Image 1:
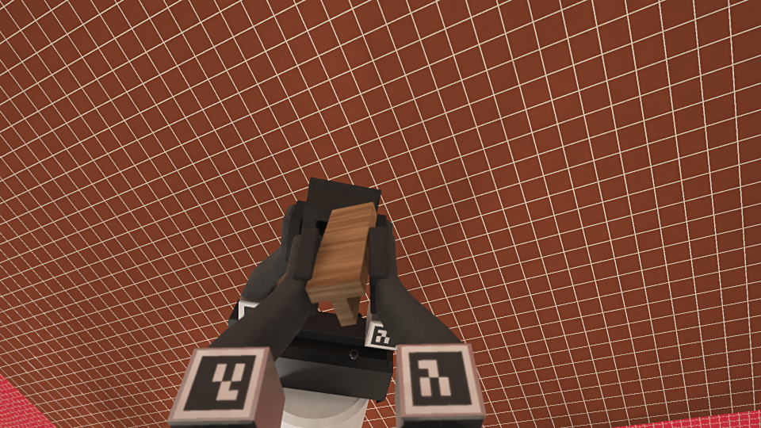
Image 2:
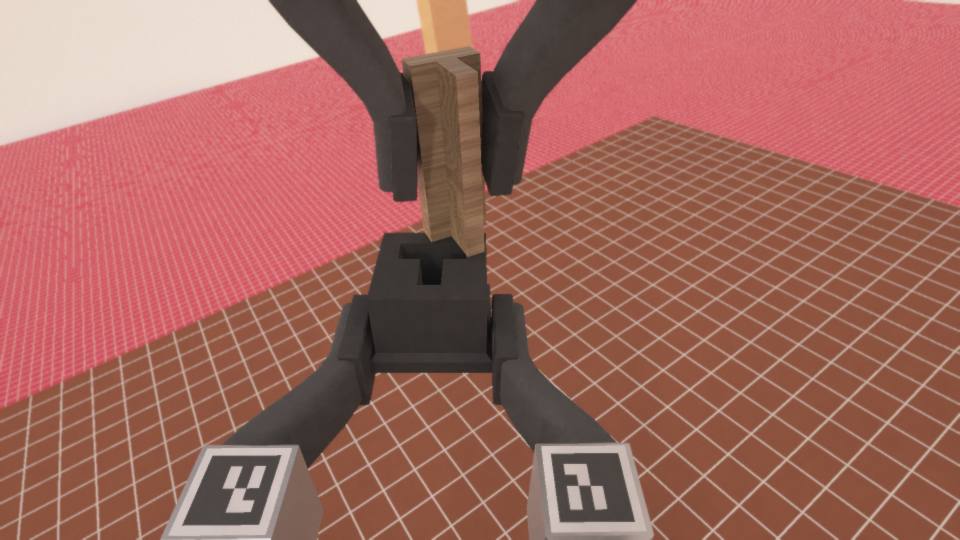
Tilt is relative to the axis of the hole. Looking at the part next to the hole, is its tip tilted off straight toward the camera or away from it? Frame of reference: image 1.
Its tip is tilted off toward the camera.
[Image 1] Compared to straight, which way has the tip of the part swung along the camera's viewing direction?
Toward the camera
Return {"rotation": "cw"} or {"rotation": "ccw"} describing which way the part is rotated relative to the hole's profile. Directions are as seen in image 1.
{"rotation": "ccw"}
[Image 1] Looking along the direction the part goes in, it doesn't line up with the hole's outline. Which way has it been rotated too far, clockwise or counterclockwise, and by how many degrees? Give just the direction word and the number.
counterclockwise 26
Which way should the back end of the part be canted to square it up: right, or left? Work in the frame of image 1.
It should be canted right.
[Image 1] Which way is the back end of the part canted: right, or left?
It's canted left.
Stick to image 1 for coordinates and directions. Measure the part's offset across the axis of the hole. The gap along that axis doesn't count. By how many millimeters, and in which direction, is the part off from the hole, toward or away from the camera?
10 mm toward the camera
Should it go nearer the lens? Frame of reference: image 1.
No
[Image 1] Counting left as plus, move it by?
7 mm
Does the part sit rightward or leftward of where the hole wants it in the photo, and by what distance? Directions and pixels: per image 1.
Rightward, 7 mm
